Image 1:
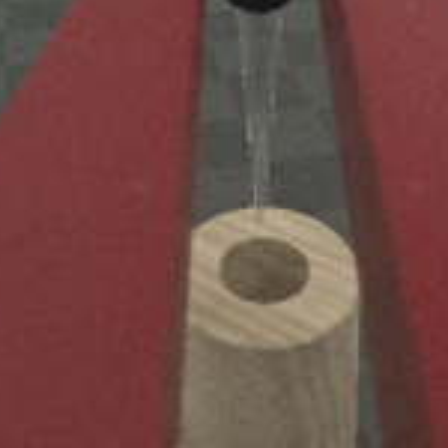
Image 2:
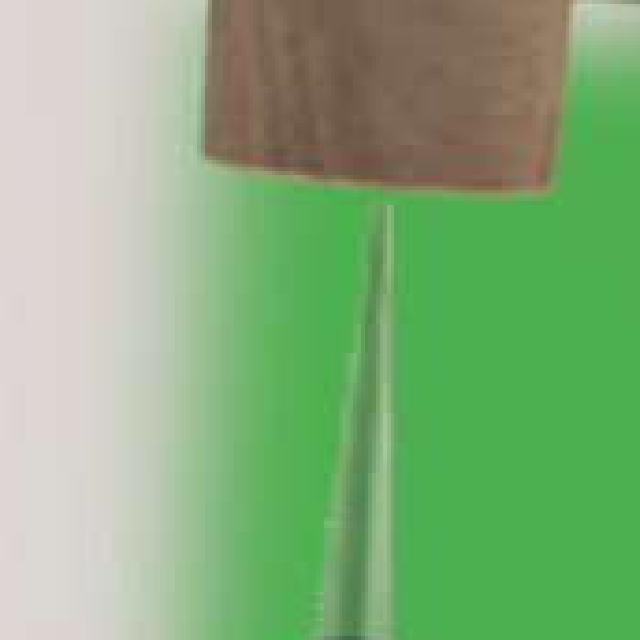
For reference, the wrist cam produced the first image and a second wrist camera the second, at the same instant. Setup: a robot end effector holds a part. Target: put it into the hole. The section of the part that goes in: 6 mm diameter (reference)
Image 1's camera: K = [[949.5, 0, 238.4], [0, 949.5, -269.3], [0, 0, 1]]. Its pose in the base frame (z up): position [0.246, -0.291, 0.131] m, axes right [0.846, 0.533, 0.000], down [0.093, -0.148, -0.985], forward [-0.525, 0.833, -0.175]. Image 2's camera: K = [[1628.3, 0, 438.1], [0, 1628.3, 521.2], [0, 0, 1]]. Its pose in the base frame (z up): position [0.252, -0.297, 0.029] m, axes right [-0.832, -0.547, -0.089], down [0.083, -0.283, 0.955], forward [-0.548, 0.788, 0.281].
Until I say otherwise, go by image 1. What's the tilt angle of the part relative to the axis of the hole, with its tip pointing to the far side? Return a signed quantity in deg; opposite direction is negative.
8
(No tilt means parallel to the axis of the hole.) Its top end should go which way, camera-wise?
Away from the camera.
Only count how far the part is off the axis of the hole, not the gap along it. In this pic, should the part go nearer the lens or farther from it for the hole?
Nearer
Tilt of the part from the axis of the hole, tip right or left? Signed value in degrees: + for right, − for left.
0
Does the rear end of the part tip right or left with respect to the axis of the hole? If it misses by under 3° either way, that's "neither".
neither
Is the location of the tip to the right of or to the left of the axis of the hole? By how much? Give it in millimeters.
Left, 0.6 mm
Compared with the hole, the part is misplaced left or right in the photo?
Left
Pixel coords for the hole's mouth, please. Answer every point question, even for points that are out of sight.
(264, 269)
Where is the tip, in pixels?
(260, 218)
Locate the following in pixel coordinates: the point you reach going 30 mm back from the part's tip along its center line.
(259, 35)
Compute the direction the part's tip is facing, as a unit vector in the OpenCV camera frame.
[0.01, 0.95, 0.30]
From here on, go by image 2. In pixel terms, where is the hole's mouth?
(377, 173)
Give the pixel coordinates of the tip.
(381, 200)
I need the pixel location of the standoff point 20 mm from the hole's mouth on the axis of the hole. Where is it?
(356, 440)
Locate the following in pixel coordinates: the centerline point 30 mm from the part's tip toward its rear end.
(355, 583)
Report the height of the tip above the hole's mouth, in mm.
2.5 mm
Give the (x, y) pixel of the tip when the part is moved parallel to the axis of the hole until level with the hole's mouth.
(384, 167)
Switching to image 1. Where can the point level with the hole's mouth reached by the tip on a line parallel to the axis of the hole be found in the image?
(260, 234)
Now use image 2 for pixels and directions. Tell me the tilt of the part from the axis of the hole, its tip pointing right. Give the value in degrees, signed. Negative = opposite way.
-1
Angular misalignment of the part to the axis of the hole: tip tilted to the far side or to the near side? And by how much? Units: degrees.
Far side, 8°
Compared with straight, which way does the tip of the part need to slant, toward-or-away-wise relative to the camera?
Toward the camera
